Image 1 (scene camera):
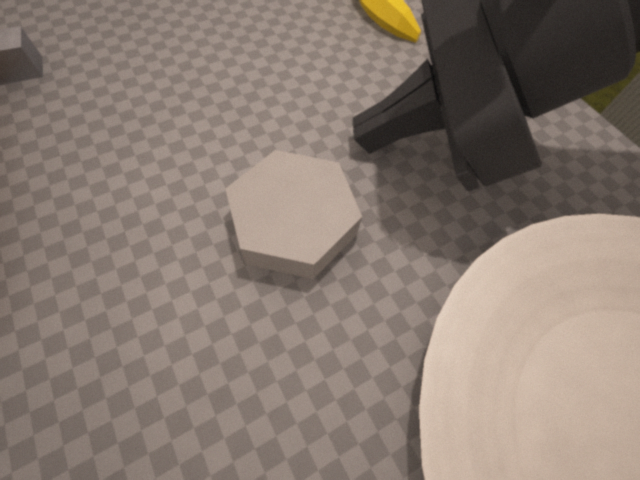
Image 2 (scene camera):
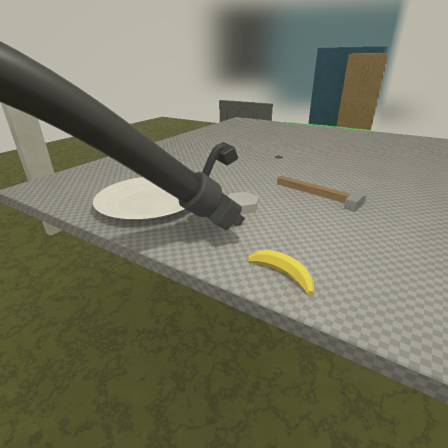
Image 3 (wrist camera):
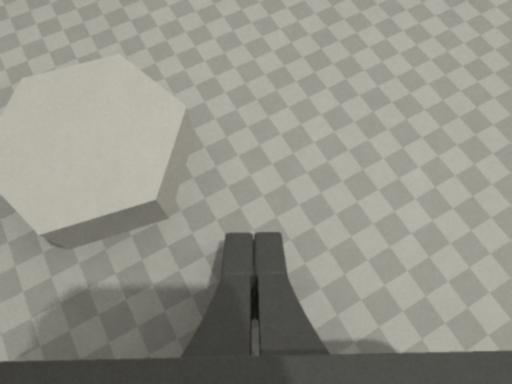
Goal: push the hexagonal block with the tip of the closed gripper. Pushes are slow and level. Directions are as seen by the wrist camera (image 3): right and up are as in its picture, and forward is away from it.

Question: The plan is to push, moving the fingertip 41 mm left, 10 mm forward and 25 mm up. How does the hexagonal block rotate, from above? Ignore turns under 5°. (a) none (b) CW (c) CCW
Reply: a

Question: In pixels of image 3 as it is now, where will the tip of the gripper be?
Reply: (145, 182)

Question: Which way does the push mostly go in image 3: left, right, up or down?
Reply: left

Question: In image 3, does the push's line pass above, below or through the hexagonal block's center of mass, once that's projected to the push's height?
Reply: Through it
